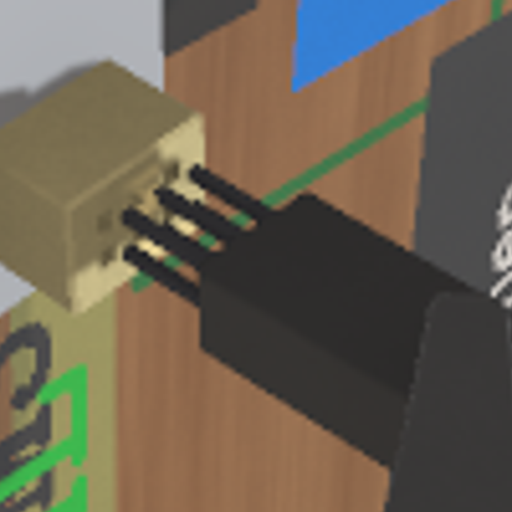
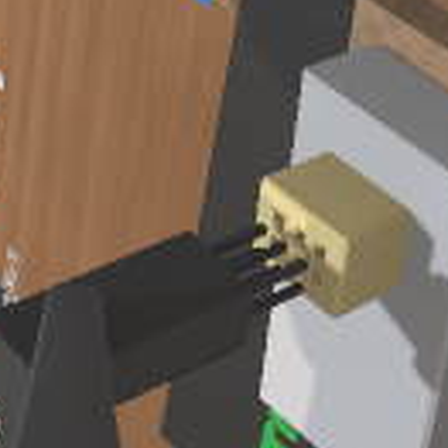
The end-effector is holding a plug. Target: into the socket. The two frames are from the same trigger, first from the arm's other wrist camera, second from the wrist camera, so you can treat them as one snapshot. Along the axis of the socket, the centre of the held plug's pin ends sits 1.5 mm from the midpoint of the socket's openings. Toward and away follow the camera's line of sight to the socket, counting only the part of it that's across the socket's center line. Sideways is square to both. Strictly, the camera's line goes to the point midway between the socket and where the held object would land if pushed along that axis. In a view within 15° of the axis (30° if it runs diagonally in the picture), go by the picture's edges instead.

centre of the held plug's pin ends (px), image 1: (160, 211)
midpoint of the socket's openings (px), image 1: (141, 216)
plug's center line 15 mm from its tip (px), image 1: (310, 304)
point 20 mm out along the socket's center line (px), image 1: (341, 343)
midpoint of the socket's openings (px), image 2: (296, 249)
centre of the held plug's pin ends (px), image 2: (282, 258)
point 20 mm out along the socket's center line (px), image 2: (154, 312)
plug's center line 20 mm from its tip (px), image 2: (139, 322)
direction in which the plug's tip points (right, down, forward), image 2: [0.76, -0.28, 0.59]
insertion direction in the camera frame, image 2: [0.76, -0.27, 0.60]
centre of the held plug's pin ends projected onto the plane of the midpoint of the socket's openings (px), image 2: (292, 253)
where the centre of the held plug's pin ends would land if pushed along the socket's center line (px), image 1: (146, 202)
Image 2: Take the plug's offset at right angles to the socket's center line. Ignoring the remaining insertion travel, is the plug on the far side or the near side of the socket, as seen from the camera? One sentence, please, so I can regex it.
It is on the far side.
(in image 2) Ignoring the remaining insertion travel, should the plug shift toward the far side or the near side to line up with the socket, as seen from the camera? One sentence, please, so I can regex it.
It should shift toward the near side.
